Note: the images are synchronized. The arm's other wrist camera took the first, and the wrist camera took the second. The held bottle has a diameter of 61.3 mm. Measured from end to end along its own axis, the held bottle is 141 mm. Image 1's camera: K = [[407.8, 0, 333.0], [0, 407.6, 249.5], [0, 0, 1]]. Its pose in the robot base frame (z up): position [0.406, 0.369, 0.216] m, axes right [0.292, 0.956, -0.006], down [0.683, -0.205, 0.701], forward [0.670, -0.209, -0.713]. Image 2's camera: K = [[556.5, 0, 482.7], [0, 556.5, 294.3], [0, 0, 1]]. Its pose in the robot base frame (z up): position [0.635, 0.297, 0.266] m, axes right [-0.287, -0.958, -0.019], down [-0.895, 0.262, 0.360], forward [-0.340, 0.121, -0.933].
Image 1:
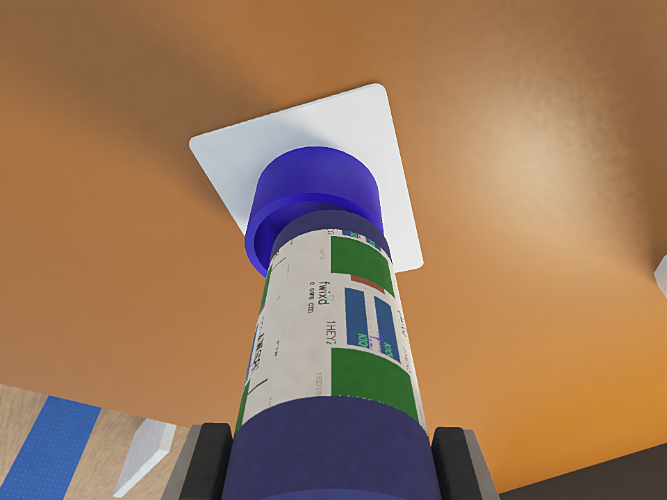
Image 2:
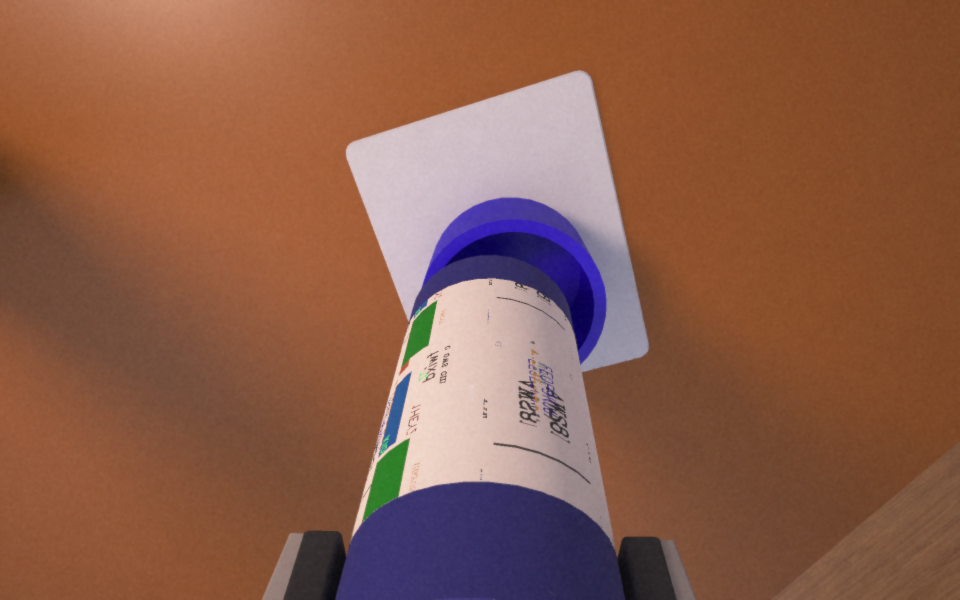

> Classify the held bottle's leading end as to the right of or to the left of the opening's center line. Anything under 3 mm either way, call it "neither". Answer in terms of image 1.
Right
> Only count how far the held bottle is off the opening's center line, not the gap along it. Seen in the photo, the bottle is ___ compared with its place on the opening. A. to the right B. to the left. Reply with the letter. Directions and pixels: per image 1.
A
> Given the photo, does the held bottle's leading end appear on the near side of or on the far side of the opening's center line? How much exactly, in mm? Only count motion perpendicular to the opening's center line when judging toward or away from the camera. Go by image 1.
2.0 mm to the near side
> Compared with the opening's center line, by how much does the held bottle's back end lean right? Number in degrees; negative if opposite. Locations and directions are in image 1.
0
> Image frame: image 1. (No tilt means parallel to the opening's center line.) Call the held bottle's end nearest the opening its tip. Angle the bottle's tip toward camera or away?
toward
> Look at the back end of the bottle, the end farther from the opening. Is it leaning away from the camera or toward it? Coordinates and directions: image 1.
Toward it
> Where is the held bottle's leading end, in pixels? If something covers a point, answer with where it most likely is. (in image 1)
(330, 259)
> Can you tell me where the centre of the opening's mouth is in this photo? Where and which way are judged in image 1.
(315, 249)
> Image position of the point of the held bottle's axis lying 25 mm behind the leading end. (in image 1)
(330, 291)
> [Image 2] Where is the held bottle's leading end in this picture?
(490, 323)
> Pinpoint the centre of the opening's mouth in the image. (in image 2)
(512, 311)
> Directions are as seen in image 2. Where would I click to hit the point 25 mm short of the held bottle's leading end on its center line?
(489, 363)
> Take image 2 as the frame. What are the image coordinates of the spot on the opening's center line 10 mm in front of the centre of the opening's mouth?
(513, 321)
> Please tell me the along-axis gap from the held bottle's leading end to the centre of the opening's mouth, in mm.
9.0
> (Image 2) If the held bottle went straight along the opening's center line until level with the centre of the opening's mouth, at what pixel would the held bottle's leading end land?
(490, 314)
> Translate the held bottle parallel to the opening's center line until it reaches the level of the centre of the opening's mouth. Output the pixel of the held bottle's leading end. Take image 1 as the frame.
(331, 247)
